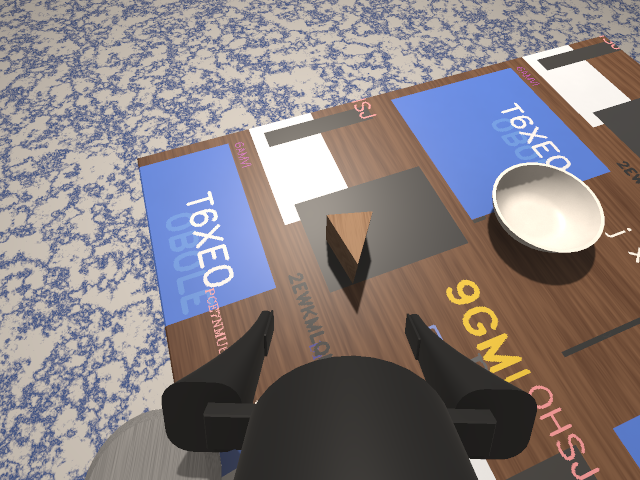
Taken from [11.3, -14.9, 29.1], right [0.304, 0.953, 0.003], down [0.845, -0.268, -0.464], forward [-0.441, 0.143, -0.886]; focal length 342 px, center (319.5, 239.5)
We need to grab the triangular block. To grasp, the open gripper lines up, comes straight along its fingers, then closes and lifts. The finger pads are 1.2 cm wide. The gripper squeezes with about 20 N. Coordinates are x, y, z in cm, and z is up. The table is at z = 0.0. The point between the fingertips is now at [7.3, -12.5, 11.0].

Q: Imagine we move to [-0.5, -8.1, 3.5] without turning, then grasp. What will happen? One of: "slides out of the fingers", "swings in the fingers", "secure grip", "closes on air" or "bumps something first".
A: secure grip
